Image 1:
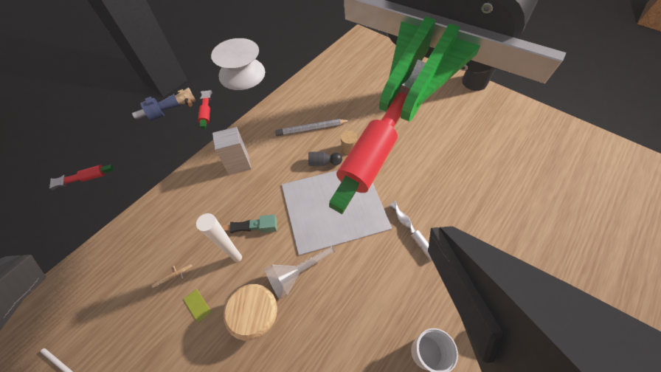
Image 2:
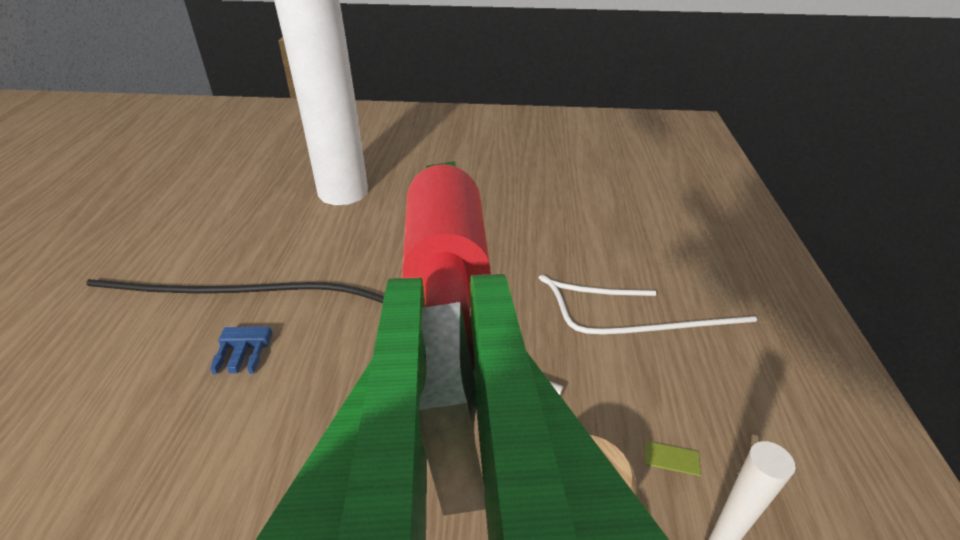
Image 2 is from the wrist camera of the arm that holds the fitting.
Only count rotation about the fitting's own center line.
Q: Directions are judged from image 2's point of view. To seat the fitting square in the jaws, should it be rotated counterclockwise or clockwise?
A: clockwise
